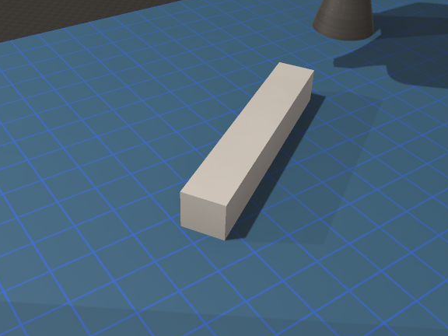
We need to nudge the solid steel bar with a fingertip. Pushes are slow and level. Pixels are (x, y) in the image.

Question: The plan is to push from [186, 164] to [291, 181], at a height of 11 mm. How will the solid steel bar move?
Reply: It slides, and turns counterclockwise by about 35° (seen from above).
